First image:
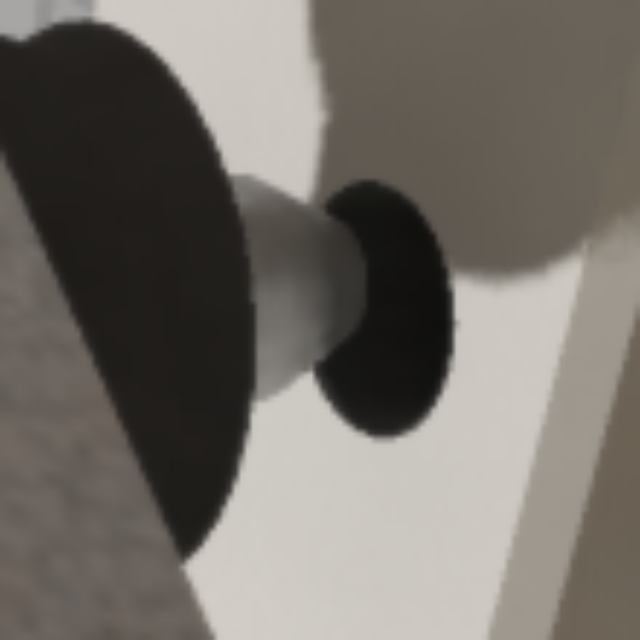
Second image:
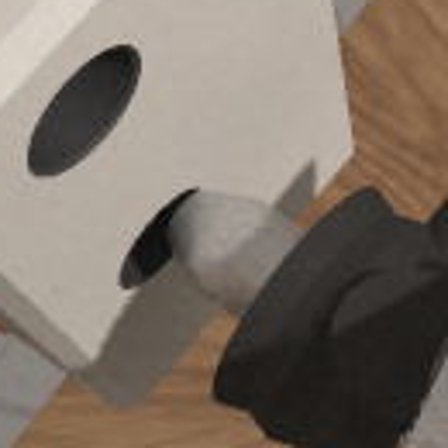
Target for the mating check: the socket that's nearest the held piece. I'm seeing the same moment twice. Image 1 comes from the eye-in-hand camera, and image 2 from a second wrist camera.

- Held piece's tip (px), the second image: (186, 215)

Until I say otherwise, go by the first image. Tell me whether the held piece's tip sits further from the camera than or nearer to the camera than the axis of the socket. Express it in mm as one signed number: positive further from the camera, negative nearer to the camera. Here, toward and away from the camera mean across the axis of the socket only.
2.3

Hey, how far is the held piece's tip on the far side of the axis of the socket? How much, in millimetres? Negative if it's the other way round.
2.3

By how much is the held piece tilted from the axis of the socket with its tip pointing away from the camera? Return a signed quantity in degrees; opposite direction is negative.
-1.0

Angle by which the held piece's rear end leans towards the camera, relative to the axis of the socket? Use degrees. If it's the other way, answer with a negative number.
-1.0
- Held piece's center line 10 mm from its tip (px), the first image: (113, 302)

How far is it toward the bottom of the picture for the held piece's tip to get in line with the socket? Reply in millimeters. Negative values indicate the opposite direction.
1.4

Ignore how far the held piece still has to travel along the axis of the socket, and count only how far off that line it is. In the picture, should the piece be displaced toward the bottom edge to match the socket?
Yes
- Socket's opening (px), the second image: (162, 238)
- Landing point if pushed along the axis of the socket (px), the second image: (184, 213)

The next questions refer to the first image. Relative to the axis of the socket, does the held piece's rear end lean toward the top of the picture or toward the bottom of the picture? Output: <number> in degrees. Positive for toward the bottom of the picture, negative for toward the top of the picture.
0.5
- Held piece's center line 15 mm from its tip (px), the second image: (341, 325)
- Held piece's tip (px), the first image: (330, 278)
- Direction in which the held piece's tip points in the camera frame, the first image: [0.83, -0.10, 0.54]
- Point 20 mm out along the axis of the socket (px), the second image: (368, 390)
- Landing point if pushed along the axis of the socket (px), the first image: (334, 278)
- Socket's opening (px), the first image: (374, 310)

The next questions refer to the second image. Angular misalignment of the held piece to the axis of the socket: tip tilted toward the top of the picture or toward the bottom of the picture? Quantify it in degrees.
Down, 0.7°
